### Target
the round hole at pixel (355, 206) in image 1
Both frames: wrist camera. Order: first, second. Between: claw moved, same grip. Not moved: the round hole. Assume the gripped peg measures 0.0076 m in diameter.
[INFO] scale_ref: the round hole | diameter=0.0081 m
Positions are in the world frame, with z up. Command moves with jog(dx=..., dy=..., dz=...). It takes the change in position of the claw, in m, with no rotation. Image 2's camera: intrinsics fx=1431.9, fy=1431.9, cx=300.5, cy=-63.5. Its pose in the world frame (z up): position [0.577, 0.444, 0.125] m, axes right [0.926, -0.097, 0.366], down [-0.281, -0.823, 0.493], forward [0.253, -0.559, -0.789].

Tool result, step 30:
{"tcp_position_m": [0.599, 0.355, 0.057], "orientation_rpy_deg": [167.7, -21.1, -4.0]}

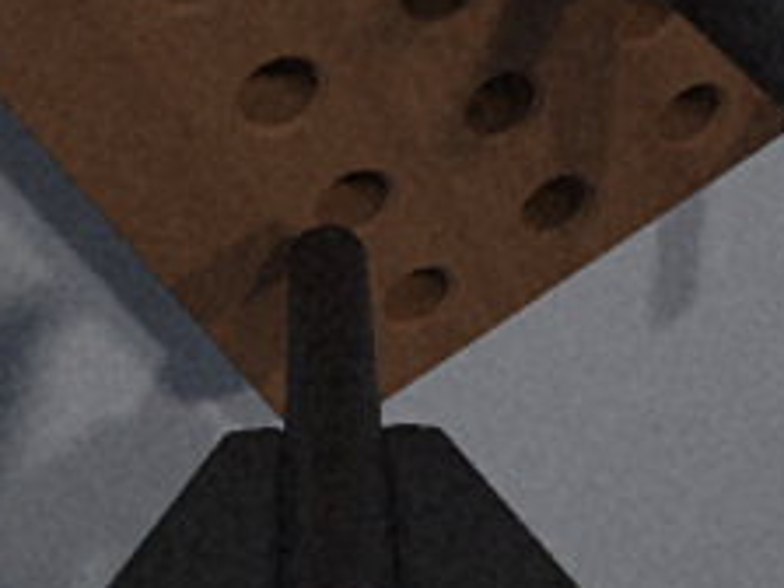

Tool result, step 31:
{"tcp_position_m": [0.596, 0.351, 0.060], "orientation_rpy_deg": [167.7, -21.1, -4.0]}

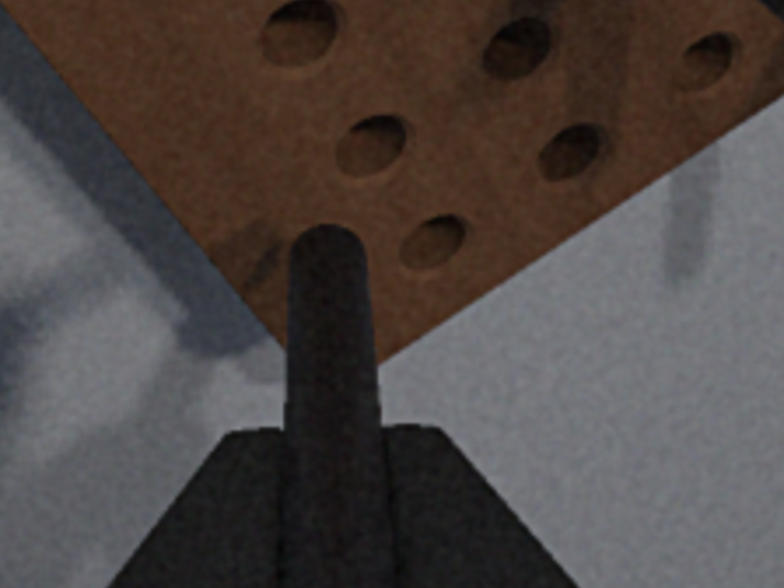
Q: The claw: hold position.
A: jog(dx=0.000, dy=0.000, dz=0.000)
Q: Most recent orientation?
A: [167.7, -21.1, -4.0]
